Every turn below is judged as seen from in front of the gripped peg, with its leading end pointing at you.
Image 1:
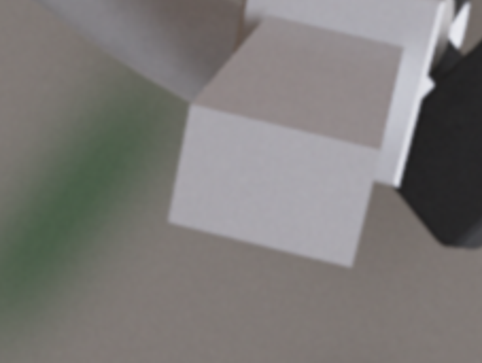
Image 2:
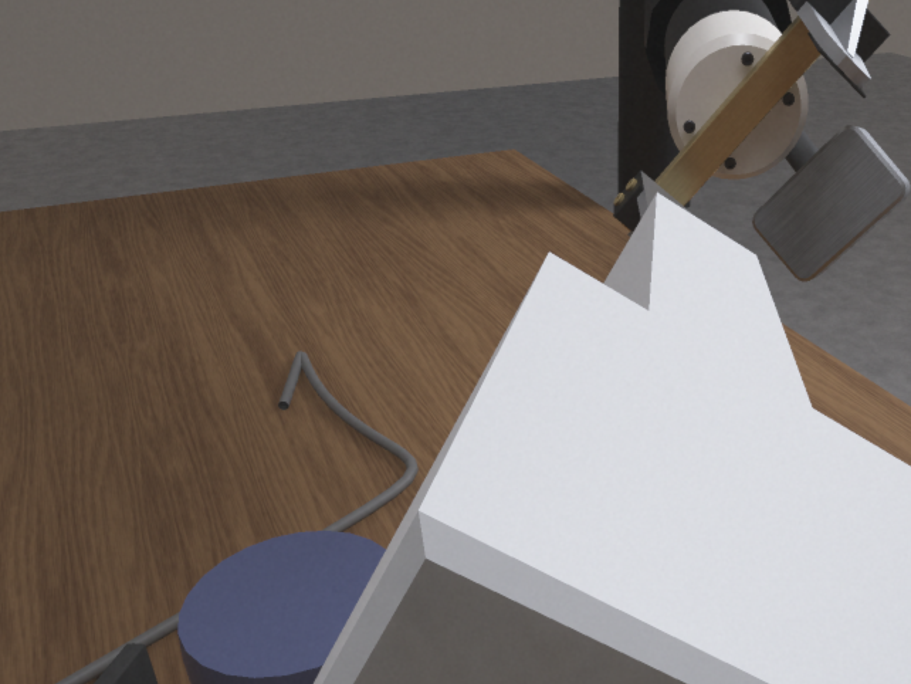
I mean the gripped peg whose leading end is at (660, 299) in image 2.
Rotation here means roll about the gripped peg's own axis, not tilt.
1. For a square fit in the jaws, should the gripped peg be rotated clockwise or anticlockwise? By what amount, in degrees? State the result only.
30° clockwise
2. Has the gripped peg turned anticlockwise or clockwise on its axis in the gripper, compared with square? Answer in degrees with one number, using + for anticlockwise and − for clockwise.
30
